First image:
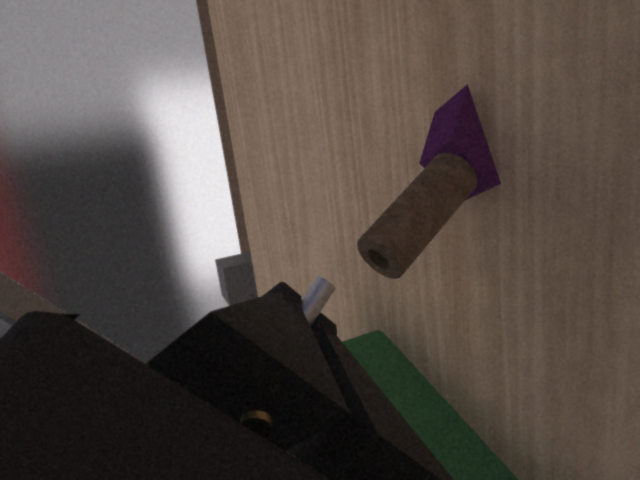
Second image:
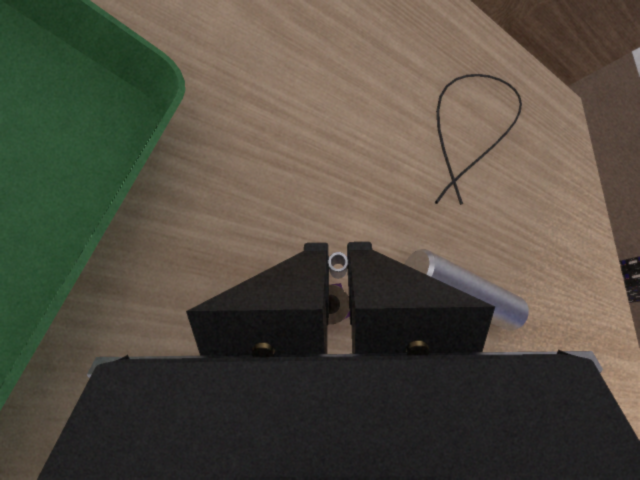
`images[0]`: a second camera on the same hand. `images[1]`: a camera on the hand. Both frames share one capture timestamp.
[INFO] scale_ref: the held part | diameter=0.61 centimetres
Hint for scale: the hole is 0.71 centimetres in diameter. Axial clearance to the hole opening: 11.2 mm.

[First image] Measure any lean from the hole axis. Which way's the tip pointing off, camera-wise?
Toward the camera.
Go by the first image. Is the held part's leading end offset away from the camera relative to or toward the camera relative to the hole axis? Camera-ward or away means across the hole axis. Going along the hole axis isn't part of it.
Away
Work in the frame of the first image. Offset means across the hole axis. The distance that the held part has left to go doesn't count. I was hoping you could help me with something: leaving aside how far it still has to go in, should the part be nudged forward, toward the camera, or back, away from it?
forward
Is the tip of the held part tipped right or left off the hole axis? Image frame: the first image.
Left
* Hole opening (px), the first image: (378, 259)
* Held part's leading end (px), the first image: (326, 282)
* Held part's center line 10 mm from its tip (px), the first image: (305, 313)
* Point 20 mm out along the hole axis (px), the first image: (329, 315)
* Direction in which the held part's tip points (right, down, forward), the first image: [0.54, -0.78, 0.32]
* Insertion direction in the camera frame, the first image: [0.65, -0.66, 0.38]
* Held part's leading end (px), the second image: (338, 270)
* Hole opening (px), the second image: (330, 304)
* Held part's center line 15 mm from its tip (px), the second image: (338, 264)
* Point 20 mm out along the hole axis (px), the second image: (339, 301)
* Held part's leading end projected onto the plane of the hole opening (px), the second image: (333, 273)
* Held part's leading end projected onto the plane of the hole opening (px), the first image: (351, 255)
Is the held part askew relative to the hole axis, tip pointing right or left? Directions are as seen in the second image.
Right
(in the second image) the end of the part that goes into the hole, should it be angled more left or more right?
left
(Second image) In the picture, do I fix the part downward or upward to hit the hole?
Fix it downward in the picture.
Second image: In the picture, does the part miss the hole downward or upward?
It misses upward in the picture.
